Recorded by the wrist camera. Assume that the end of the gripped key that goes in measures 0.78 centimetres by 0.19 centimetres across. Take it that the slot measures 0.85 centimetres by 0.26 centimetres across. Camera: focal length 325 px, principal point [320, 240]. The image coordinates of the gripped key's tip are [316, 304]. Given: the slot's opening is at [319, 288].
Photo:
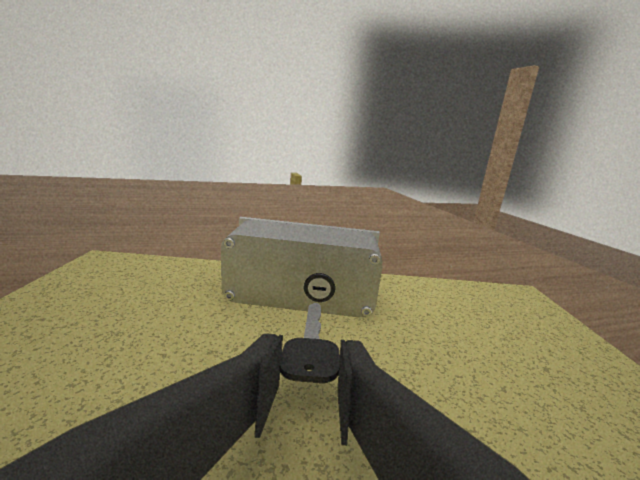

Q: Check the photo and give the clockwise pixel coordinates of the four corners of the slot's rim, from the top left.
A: [312, 285], [326, 287], [326, 291], [312, 289]
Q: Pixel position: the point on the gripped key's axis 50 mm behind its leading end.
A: [309, 368]
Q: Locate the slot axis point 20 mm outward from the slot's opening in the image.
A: [316, 305]
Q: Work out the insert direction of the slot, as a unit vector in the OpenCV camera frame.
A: [0.08, -0.32, 0.95]
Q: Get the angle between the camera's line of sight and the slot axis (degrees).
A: 27°
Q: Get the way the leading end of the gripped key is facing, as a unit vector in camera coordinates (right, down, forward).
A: [0.05, -0.30, 0.95]
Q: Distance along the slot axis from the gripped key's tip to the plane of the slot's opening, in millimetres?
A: 26.4 mm
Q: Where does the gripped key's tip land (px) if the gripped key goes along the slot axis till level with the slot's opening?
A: [320, 282]
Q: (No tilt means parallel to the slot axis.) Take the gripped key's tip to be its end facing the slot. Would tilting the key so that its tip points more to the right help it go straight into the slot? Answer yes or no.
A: yes
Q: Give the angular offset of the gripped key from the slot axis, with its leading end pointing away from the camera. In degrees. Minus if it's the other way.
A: 1
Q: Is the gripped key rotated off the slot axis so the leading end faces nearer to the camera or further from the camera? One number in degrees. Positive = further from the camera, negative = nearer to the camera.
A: 1
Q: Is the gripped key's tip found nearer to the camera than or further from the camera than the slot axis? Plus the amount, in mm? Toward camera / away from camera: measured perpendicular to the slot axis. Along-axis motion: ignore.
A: nearer, 3.9 mm
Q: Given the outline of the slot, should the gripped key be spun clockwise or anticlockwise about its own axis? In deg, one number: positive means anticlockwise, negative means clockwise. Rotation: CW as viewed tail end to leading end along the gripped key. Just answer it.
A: -2
